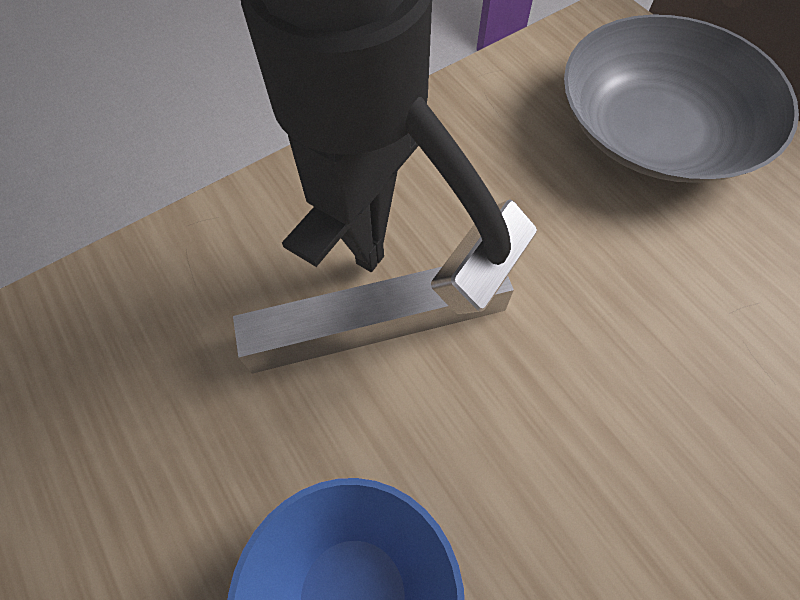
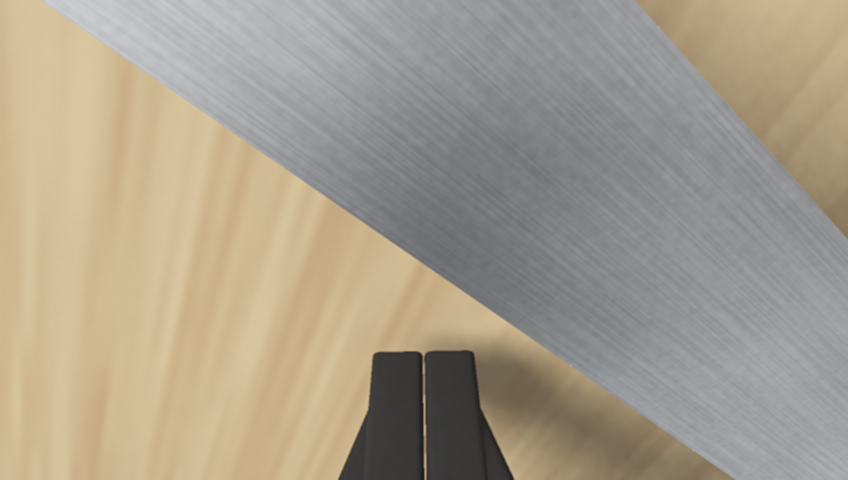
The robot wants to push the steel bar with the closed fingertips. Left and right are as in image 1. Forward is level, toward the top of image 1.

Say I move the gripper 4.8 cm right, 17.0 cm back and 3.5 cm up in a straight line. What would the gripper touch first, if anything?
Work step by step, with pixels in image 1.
Path of the gripper's tip: (370, 259) to (449, 506)
Height above the table: 0.9 cm to 4.4 cm
After 1.9 cm, a finger hits the steel bar at (373, 282).
Answer: The steel bar
